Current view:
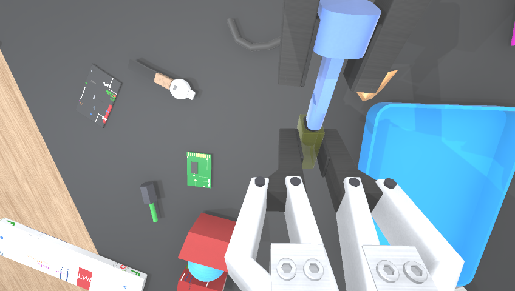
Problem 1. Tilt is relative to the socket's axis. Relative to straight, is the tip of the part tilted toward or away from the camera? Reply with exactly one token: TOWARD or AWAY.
TOWARD
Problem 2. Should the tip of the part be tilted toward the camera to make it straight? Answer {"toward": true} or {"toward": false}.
{"toward": false}
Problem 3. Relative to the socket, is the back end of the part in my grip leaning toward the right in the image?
Yes
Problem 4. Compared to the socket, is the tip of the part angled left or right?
Left.
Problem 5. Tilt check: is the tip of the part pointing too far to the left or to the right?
left
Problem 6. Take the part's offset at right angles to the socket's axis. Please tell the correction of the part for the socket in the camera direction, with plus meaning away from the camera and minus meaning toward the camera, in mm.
+3.7 mm
